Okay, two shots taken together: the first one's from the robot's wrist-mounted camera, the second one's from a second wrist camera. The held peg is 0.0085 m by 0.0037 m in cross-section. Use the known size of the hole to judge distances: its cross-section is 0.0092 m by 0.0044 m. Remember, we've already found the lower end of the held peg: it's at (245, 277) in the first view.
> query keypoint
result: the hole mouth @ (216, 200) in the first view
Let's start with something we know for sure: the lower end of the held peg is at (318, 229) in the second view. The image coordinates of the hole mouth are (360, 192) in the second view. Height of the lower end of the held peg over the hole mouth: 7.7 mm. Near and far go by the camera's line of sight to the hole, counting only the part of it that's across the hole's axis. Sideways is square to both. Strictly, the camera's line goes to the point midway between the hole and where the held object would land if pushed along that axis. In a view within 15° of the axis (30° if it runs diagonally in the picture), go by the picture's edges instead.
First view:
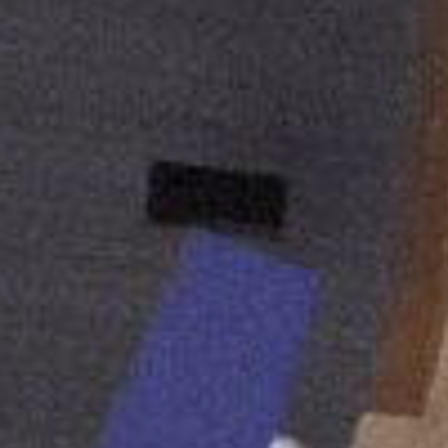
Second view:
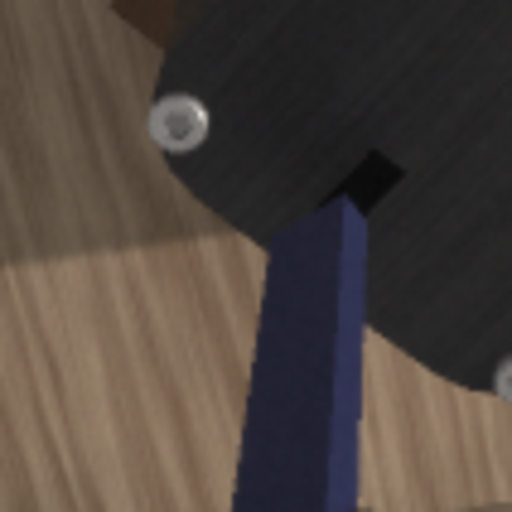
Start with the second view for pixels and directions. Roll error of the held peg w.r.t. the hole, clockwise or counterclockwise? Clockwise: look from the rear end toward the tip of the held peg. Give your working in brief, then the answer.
Across its tip, its midline runs from (281, 250) to (355, 208)
Matched to the hole, that would run from (289, 258) to (348, 200)
So it's rolled about 15° clockwise
=> clockwise

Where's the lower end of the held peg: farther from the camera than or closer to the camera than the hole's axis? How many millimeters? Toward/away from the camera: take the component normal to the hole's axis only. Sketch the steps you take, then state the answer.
The second view: tip at (318, 229), hole at (360, 192)
The first view: tip at (245, 277), hole at (216, 200)
Let g be the gap along the axis, d the offset away from the second view's camera, and s the offset to the right in the second view
s ≈ -4.1 mm
In the second view it looks 3.5 mm out along the axis: 0.4 g + 0.92 d + 0.03 s = 3.5
In the first view it looks 3.2 mm out along the axis: 0.28 g - 0.89 d - 0.36 s = 3.2
Solving: g = 7.8 mm, d = 0.5 mm
=> 0.5 mm farther

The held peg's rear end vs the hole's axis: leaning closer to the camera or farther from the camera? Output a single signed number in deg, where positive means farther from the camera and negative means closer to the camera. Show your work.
If it were straight, the held peg would be seen about 25° from end-on
It's seen about 26° from end-on
Its rear end leans 26 - 25 = 1° farther from the camera, so its tip points closer to the camera
=> +1
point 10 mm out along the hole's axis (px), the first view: (192, 239)
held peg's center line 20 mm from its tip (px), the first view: (209, 379)
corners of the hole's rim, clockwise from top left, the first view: (149, 158), (288, 177), (282, 242), (145, 224)
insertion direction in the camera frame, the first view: [0.04, -0.38, 0.92]
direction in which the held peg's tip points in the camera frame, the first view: [0.01, -0.40, 0.92]
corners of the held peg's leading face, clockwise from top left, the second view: (270, 236), (344, 194), (366, 222), (292, 264)
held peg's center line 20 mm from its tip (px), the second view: (310, 327)
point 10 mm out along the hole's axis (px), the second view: (362, 233)
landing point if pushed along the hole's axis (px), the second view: (318, 198)
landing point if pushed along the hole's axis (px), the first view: (261, 246)

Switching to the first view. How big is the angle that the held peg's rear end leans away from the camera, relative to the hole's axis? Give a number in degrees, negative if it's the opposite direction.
0

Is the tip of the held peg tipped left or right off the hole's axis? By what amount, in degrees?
2° left

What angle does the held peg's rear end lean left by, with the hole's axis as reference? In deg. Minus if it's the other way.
-2
